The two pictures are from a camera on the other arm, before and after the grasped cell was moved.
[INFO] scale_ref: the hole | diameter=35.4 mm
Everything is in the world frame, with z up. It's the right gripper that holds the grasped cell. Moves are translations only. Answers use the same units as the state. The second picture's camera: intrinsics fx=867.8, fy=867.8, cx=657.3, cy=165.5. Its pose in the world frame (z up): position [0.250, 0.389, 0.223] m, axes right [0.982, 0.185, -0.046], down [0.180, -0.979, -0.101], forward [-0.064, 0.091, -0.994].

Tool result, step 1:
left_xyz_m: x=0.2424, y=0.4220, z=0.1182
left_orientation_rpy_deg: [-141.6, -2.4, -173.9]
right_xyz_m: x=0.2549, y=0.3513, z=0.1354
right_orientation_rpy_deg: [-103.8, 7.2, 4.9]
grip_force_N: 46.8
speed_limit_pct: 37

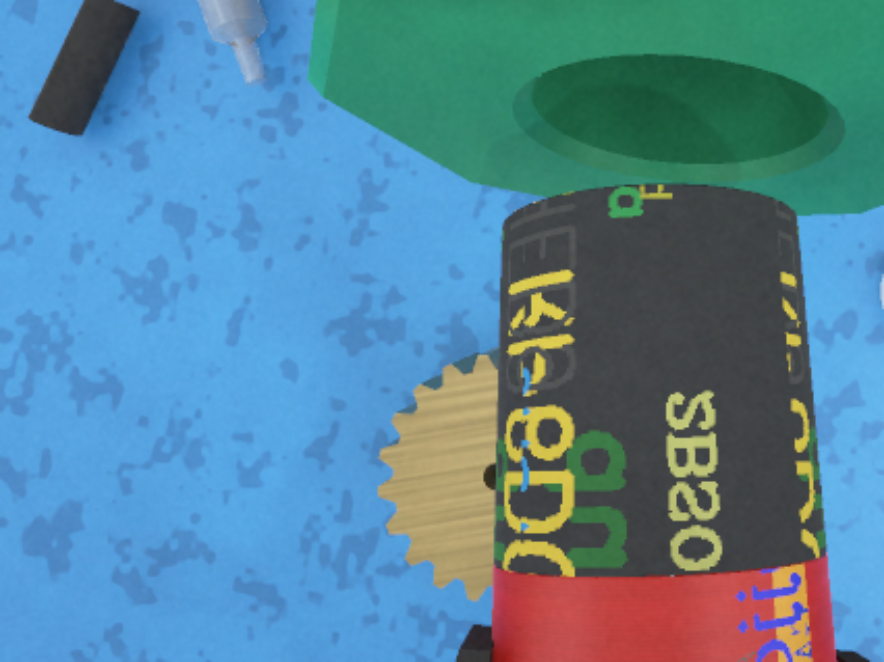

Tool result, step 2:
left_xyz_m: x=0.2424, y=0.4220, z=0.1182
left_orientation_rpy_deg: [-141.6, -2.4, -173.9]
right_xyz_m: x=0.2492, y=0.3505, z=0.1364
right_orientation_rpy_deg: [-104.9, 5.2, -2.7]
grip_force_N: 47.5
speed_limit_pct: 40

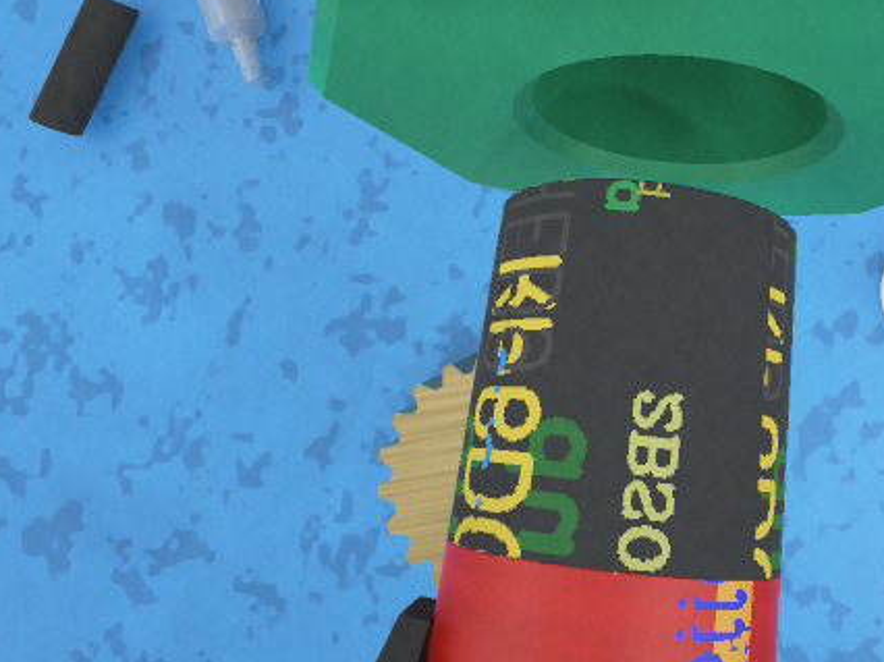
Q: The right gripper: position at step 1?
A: x=0.2549, y=0.3513, z=0.1354
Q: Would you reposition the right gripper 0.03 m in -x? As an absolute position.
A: x=0.2192, y=0.3505, z=0.1364
